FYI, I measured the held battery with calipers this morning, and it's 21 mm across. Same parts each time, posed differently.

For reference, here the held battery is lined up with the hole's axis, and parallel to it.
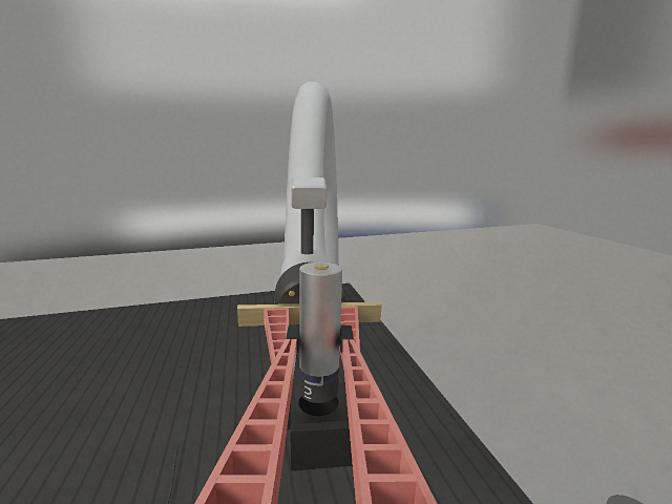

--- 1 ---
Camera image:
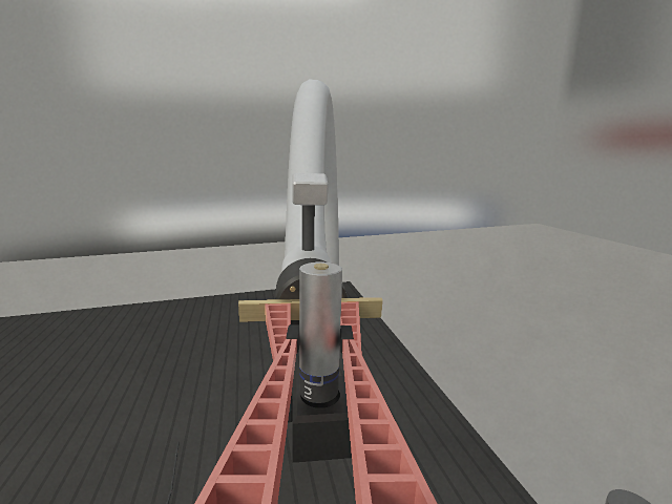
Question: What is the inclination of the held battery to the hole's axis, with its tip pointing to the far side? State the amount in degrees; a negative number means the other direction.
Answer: 0
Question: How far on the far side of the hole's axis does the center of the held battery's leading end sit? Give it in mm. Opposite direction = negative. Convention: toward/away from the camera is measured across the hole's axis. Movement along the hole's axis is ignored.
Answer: -1.8
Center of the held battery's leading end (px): [318, 390]

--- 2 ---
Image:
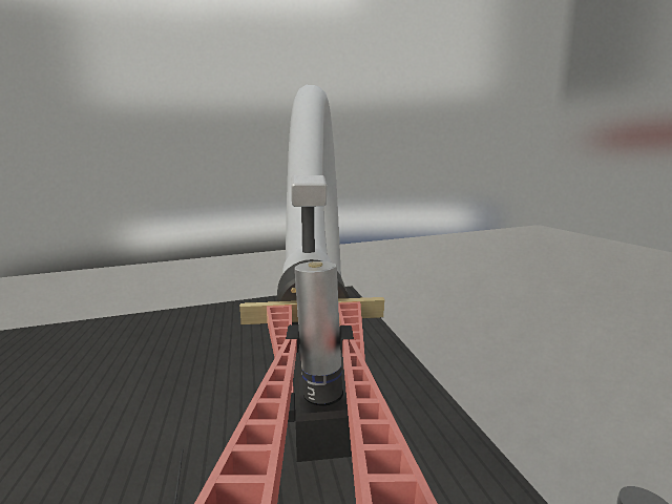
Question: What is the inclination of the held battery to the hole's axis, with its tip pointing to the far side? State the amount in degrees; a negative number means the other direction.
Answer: -2
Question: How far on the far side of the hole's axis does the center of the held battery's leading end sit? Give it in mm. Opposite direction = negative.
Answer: -2.1
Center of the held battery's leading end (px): [323, 392]

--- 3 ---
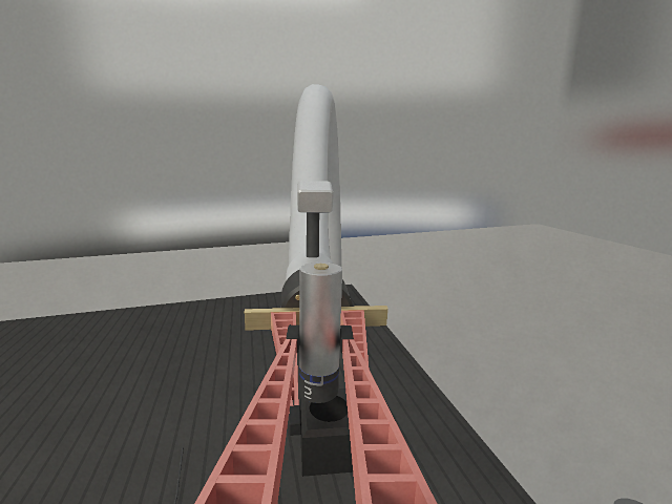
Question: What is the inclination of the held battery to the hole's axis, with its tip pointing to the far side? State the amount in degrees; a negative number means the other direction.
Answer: 0
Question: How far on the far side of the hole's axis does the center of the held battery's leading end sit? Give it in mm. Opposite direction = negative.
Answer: -0.2
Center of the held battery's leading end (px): [318, 390]

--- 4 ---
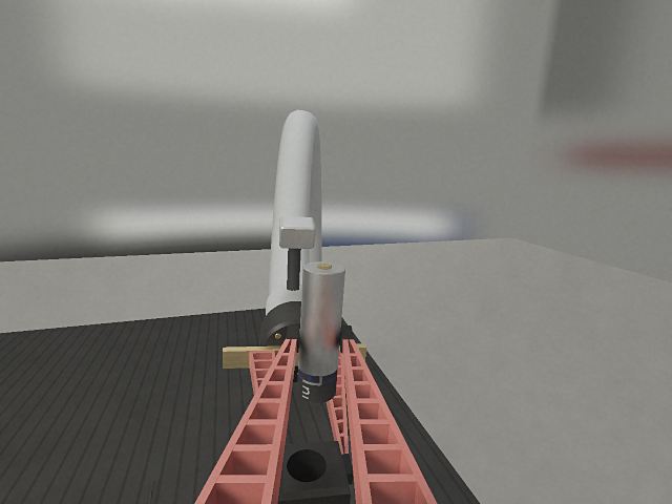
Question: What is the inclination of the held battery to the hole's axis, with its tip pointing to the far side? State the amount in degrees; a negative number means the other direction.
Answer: 0
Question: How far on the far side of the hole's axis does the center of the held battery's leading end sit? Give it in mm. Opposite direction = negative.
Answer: 5.9
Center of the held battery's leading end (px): [316, 391]

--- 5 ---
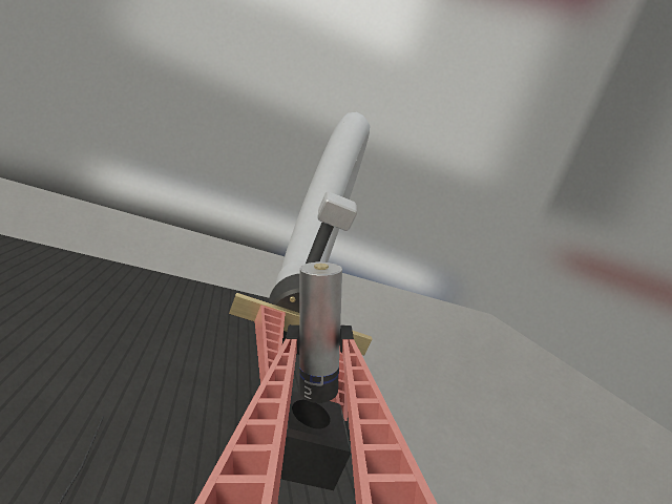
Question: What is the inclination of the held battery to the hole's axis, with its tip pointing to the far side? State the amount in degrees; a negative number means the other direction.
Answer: 9
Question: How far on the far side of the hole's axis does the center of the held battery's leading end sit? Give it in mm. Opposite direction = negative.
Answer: 4.6
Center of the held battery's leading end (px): [318, 390]

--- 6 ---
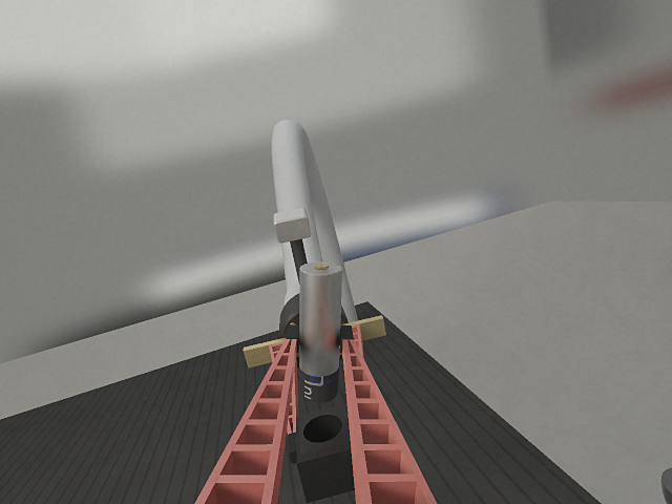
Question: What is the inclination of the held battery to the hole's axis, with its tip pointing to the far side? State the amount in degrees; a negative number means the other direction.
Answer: 6
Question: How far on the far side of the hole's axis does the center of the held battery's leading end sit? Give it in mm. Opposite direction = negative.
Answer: 1.1
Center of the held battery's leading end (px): [318, 390]

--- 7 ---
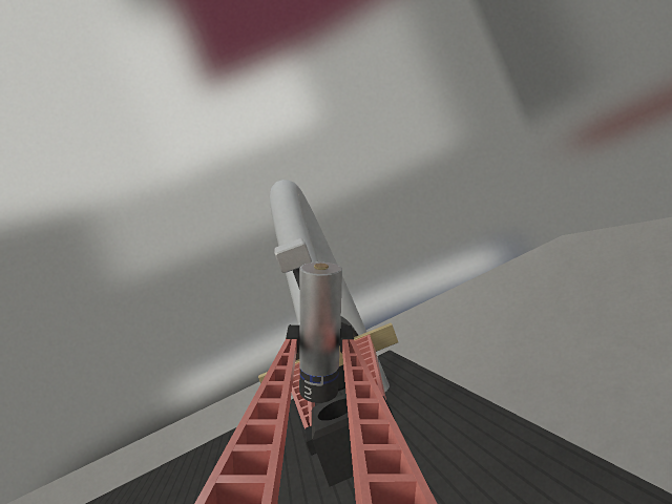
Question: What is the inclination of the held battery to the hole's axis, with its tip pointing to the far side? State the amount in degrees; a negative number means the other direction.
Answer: 20
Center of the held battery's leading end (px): [318, 390]
